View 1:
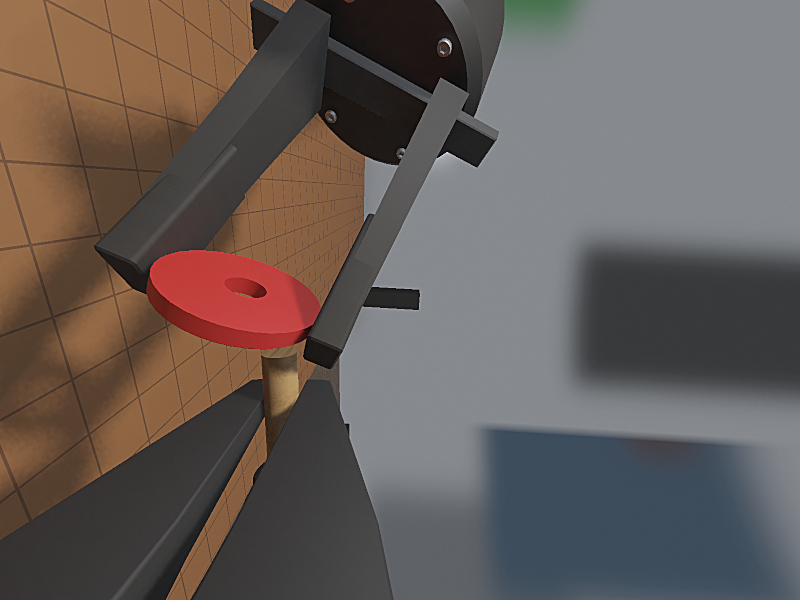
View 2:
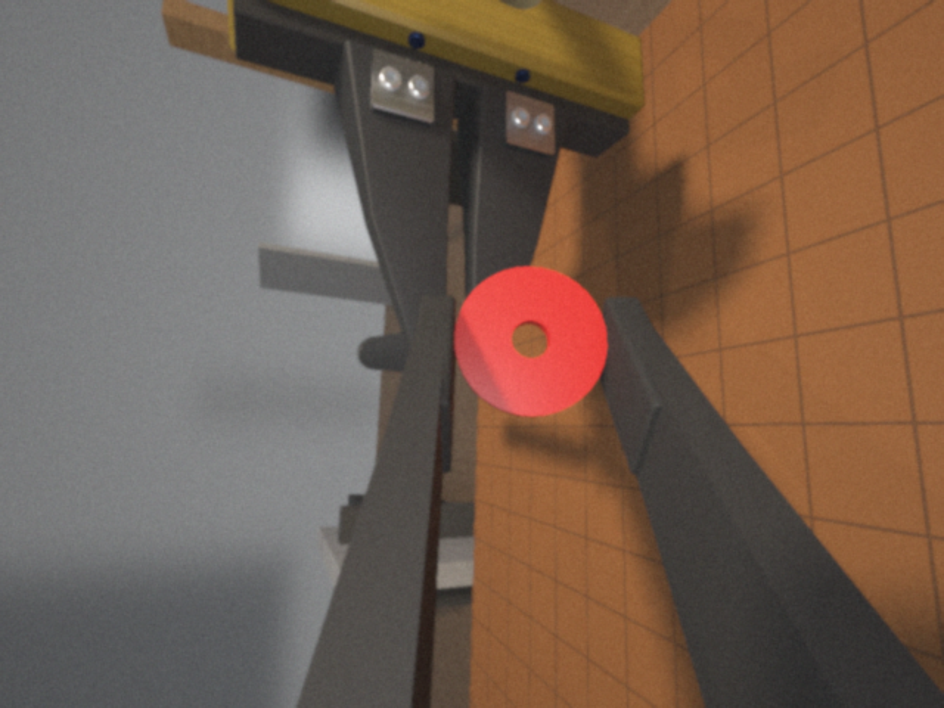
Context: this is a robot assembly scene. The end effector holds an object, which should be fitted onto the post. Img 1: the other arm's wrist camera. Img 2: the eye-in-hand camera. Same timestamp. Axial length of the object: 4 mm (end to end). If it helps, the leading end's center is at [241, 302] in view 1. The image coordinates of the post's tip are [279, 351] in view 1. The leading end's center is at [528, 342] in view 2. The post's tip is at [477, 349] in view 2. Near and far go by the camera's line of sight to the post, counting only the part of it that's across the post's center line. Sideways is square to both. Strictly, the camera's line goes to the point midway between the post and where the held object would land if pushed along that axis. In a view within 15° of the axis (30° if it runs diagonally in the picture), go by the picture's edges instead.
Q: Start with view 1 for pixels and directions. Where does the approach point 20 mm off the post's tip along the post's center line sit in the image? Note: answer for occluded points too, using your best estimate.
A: [275, 272]

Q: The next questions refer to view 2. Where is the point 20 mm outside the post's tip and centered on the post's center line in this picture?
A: [514, 348]

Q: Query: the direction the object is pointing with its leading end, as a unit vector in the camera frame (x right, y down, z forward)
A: [-0.01, 0.19, 0.98]

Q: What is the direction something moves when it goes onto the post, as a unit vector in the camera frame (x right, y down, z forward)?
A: [-0.41, 0.01, 0.91]

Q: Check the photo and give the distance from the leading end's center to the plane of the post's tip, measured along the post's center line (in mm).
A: 12.9

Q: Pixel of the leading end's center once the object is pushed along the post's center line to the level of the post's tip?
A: [503, 344]

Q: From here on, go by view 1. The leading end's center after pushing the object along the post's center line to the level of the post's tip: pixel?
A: [244, 354]

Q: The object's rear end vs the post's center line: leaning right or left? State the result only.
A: right

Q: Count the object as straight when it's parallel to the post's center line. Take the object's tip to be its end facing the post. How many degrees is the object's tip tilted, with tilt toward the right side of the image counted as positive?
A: -18°

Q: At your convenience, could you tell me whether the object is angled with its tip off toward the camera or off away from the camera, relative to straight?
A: Away

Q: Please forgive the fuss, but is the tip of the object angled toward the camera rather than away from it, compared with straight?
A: No
